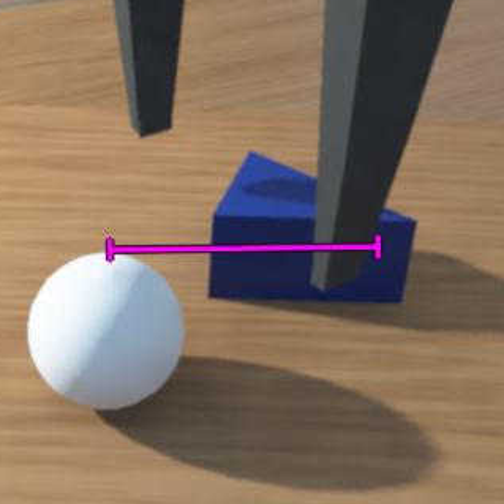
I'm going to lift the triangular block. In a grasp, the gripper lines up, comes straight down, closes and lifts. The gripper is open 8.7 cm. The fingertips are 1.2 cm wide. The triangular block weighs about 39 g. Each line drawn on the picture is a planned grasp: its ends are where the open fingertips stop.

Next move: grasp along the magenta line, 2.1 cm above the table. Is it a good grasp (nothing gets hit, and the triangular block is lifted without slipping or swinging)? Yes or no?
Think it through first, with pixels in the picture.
Open fingertips: (109, 249) and (378, 246)
Way in: a finger hits the triangular block at (385, 221).
Answer: No
